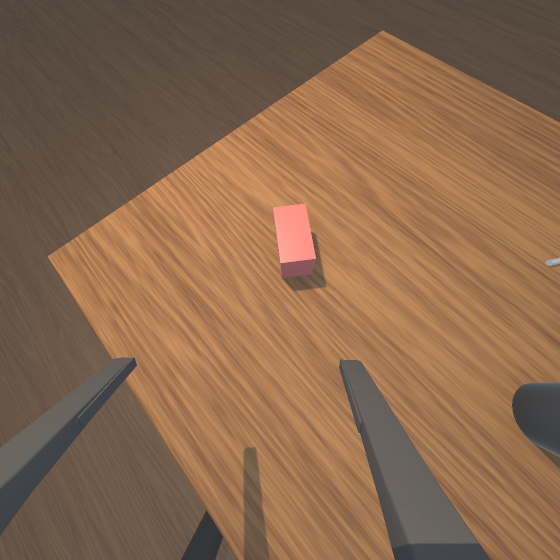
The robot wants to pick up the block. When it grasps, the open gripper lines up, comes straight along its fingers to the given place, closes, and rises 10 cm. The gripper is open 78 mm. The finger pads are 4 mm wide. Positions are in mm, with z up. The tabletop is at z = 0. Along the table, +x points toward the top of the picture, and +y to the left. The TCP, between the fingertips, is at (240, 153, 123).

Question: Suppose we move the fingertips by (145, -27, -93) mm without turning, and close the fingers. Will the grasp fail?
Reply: Yes.

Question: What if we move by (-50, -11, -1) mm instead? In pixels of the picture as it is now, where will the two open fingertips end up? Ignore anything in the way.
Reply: (140, 528) and (388, 536)

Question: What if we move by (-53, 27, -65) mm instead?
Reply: (143, 453) and (275, 456)
